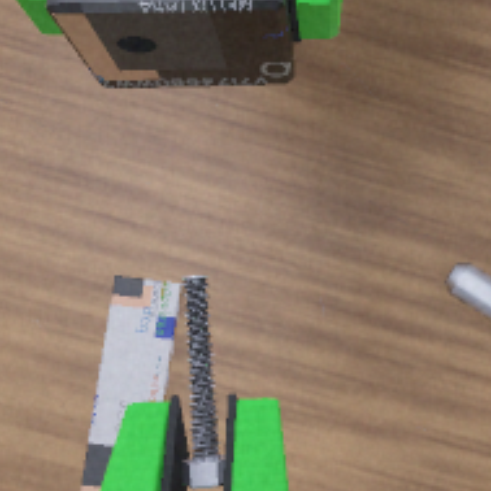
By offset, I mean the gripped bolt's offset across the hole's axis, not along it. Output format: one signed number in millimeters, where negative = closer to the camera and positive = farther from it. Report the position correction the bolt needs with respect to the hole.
-5.7
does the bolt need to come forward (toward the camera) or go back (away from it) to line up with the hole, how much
forward, 5.7 mm
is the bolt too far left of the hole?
no
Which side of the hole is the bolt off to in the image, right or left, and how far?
Right, 8.3 mm
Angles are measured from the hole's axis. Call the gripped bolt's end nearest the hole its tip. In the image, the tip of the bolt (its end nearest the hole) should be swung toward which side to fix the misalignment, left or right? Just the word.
right
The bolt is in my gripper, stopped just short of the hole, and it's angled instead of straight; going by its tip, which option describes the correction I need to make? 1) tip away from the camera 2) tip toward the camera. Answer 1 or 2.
1
